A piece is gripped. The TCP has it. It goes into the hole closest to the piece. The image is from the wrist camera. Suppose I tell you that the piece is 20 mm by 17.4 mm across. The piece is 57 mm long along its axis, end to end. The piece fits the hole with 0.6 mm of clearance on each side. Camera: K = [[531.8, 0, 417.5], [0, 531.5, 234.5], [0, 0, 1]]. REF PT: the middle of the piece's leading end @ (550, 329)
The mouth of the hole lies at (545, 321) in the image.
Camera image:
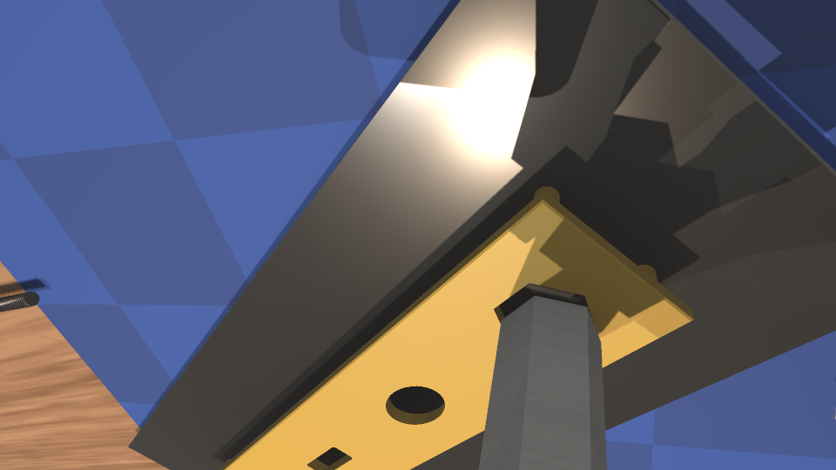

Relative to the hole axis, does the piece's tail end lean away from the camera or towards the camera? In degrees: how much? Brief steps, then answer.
If it were straight, the piece would be seen about 46° from end-on
It's seen about 46° from end-on
Its tail end leans 46 - 46 = 0°
Answer: 0 deg

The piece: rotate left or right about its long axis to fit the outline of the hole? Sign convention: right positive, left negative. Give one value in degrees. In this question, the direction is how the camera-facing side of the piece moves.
2

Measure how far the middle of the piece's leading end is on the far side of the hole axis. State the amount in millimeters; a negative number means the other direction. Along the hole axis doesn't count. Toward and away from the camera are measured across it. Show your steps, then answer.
Leading end at (550, 329), hole at (545, 321)
Gap along the axis ≈ 1.7 mm
Pushed straight in, it lands at (551, 323)
Its miss has a component of 1.3 px away from the camera
Scale that way ≈ 3.45 px/mm
Offset = 1.3 / 3.45 = 0.4 mm
Answer: 0.4

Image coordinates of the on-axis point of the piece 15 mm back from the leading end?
(547, 389)

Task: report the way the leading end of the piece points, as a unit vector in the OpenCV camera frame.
[0.23, -0.59, 0.77]

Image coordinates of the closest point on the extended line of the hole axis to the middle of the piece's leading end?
(544, 327)
